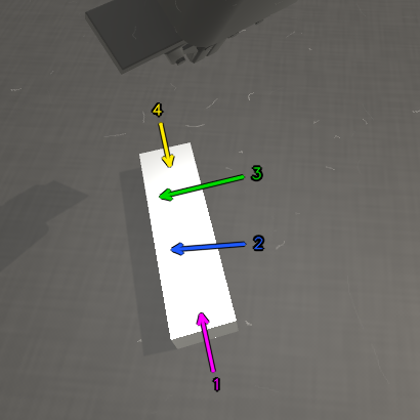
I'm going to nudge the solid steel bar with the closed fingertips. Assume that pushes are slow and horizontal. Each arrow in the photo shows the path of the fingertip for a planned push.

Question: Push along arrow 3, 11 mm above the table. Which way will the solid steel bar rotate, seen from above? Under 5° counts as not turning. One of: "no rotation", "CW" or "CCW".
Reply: CCW
